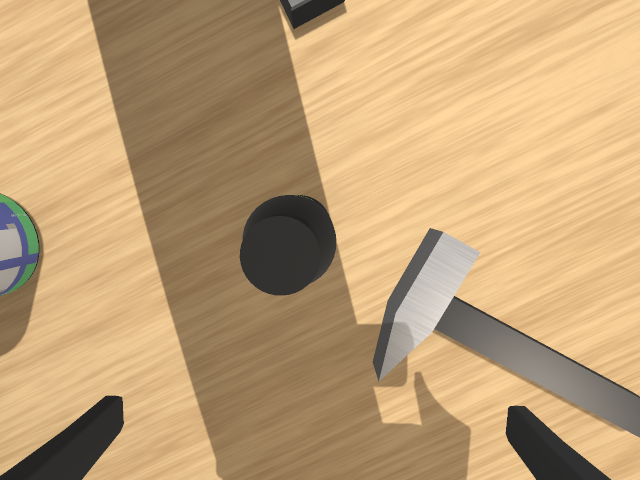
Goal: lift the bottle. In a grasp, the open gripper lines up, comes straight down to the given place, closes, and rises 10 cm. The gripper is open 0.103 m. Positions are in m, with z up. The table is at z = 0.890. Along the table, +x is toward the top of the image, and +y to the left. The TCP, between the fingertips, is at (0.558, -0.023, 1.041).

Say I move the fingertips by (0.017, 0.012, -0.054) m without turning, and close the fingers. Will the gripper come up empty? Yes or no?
Yes

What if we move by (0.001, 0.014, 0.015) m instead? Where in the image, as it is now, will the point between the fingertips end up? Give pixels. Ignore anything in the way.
(252, 452)

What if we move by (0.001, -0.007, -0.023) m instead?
(336, 368)
